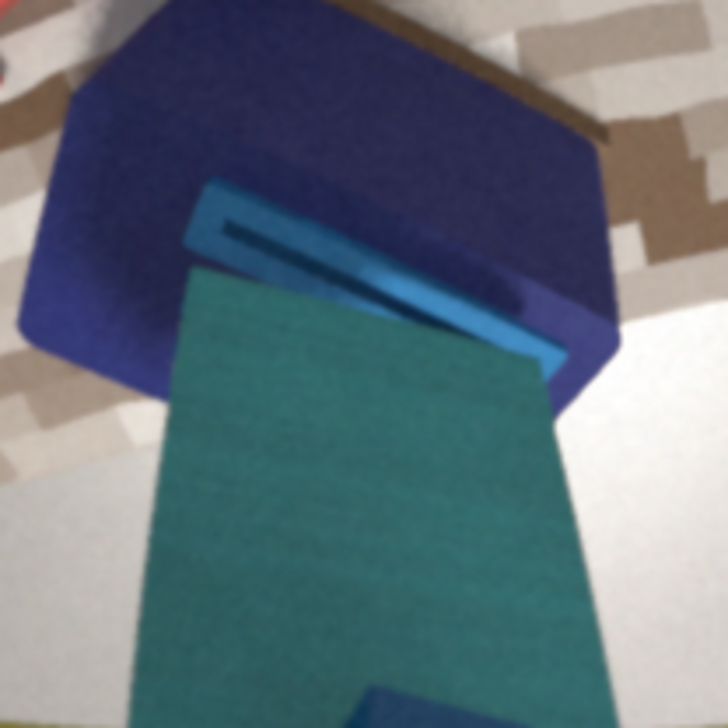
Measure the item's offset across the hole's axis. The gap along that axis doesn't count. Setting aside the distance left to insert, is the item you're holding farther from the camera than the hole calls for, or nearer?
Nearer

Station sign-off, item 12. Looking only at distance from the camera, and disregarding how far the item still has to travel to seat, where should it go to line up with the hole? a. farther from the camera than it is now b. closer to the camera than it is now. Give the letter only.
a

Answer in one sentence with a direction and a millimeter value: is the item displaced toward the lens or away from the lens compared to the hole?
It is displaced 5.9 mm toward the lens.

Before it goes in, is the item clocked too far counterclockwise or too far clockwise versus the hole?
counterclockwise

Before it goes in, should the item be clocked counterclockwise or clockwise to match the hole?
clockwise

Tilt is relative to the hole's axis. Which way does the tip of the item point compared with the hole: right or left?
Left

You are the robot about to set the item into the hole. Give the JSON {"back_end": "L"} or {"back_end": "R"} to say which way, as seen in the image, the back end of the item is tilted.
{"back_end": "R"}
